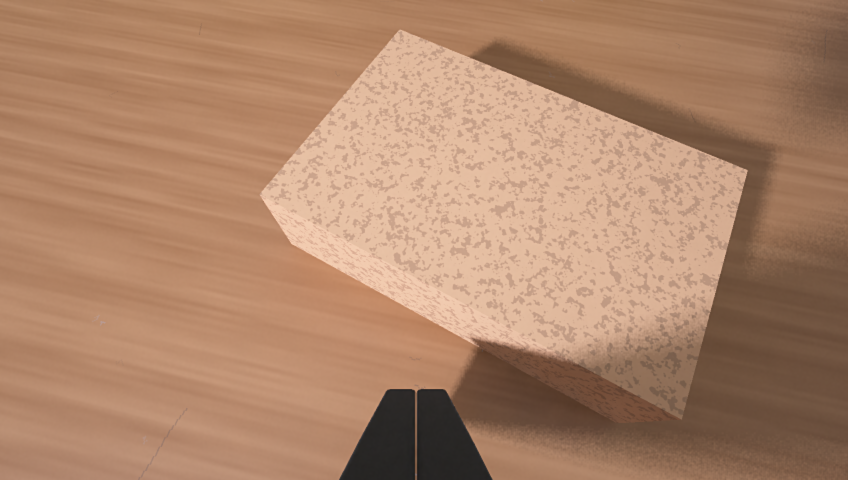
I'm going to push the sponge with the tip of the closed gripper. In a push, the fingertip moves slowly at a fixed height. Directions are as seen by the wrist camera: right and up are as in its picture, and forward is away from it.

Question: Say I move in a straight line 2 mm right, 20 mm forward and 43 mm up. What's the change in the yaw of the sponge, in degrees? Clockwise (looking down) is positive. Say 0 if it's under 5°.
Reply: 21
